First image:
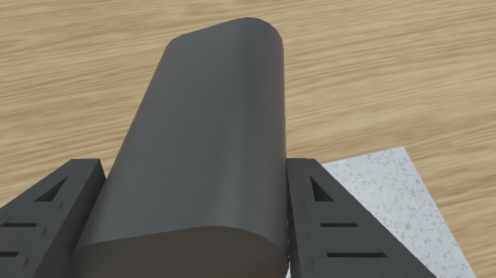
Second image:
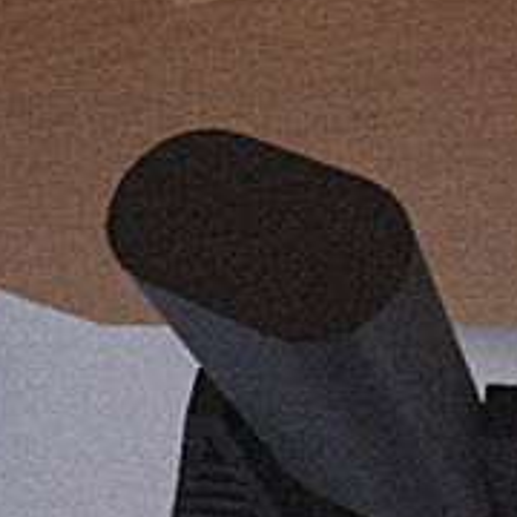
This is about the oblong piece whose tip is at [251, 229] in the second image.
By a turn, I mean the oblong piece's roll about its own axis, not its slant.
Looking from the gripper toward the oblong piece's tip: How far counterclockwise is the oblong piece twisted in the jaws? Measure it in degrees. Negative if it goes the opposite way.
+19

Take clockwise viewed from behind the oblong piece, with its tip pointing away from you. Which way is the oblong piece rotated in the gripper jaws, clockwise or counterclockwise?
Counterclockwise

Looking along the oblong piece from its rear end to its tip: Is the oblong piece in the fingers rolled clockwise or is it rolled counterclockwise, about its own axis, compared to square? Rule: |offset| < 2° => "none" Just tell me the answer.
Counterclockwise

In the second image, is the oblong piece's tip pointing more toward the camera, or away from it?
Toward

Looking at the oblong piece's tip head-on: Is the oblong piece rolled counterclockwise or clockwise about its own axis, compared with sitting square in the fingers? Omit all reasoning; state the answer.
Clockwise
